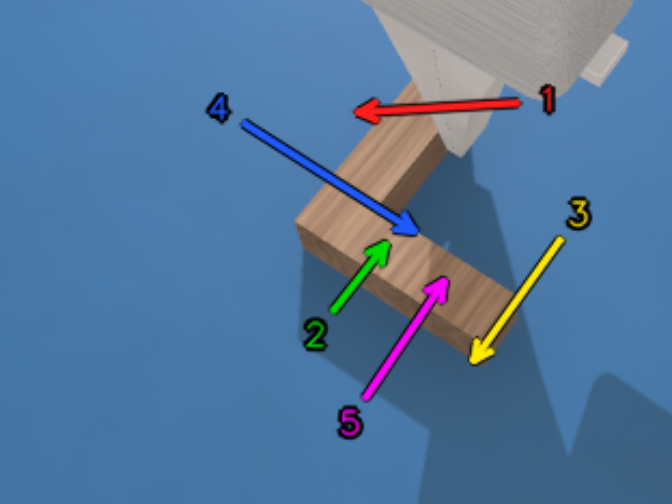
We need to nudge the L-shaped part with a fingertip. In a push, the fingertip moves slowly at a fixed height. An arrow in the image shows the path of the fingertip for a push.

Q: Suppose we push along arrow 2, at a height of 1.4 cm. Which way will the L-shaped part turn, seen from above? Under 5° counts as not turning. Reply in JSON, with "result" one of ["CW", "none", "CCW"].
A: {"result": "none"}
